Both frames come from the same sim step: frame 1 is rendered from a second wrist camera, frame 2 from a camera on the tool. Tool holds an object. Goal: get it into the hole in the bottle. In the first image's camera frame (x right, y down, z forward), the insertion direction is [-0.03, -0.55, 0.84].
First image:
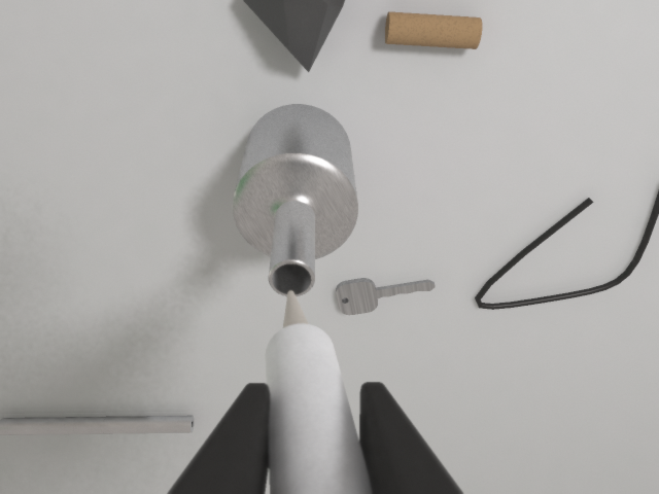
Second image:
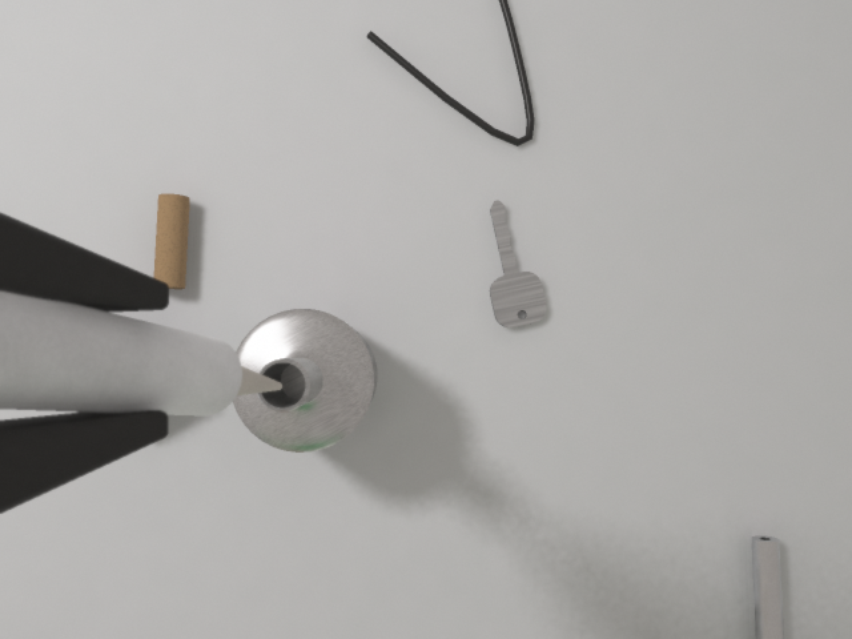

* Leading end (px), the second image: (278, 386)
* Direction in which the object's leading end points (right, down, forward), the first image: [-0.13, -0.31, 0.94]
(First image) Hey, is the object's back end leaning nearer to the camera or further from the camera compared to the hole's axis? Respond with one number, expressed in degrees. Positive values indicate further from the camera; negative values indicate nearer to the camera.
-16
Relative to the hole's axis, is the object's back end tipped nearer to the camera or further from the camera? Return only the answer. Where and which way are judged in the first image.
Nearer
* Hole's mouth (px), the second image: (282, 385)
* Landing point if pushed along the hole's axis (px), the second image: (282, 385)
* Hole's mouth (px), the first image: (291, 279)
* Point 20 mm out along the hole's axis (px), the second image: (271, 388)
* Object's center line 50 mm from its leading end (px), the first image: (303, 375)
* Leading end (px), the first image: (290, 293)
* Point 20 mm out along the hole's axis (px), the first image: (289, 319)
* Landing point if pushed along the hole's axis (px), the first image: (291, 279)
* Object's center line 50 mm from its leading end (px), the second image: (182, 373)
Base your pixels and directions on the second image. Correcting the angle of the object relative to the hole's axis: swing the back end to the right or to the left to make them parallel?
Right
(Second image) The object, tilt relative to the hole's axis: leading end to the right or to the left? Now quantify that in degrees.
Right, 15°
